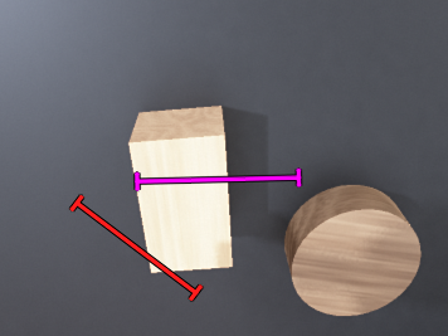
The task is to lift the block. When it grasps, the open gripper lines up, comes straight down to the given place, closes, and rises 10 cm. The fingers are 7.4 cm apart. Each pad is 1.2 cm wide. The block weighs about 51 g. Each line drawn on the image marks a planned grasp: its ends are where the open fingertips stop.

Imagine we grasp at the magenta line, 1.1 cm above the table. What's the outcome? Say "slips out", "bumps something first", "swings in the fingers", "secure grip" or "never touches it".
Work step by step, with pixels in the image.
Open fingertips: [137, 181] and [298, 177]
Way in: clear.
The fingers overlap it by 2.7 cm from their tips.
Width at the pads: 3.6 cm
Once gripped, the pads press on it head-on.
Weight: about 51 g
Center of mass: [186, 190], 0.1 cm horizontally from the middle of where it's gripped
The pads can hold that.
Answer: secure grip
